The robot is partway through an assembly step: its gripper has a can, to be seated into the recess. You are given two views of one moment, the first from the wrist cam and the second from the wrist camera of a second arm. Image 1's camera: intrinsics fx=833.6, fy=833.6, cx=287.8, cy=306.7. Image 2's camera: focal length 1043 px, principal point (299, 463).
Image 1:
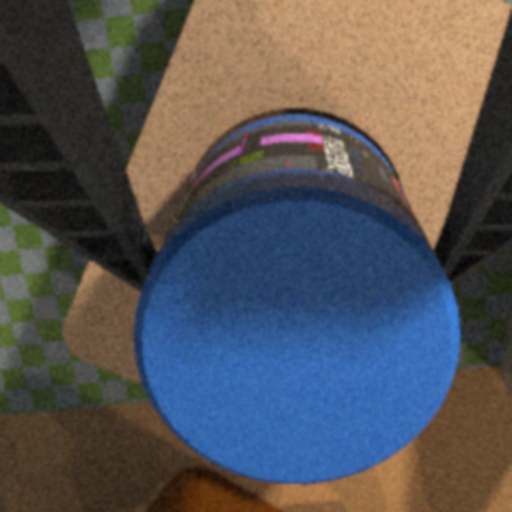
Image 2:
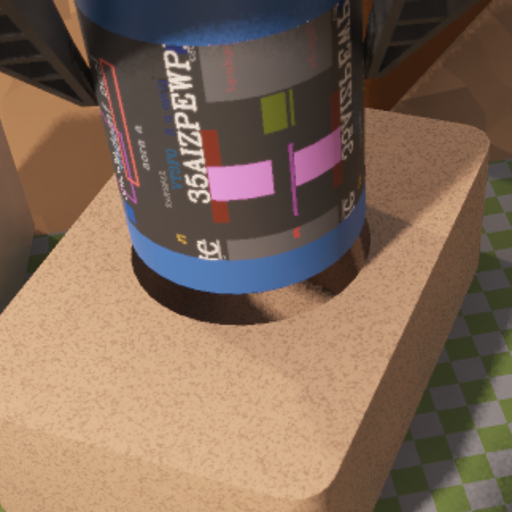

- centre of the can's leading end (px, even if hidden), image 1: (294, 225)
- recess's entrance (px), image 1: (294, 221)
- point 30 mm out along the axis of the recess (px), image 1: (295, 253)
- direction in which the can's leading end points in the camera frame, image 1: [0.00, -0.37, 0.93]
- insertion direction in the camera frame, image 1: [0.00, -0.38, 0.93]
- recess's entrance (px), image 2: (250, 241)
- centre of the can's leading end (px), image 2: (247, 218)
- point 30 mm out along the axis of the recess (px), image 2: (238, 148)
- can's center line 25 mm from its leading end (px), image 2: (237, 138)
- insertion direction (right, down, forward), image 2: [0.06, 0.62, 0.78]
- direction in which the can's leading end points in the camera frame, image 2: [0.06, 0.62, 0.78]
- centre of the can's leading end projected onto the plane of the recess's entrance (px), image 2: (250, 244)
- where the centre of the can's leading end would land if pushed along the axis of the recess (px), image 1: (294, 216)

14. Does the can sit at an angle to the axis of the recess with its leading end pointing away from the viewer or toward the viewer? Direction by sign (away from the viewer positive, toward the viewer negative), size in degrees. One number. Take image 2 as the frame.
0

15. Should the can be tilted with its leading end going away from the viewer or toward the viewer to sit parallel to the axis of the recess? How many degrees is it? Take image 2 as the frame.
0°

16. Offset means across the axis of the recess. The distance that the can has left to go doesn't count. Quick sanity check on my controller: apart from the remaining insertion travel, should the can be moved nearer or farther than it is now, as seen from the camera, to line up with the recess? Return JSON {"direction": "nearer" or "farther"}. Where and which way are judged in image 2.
{"direction": "farther"}

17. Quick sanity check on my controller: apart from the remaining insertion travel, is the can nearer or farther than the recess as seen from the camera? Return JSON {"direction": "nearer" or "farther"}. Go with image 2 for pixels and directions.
{"direction": "nearer"}

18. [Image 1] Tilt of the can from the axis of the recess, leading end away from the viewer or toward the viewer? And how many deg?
0°

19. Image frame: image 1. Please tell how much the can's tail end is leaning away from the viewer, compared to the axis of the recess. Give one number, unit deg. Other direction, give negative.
0
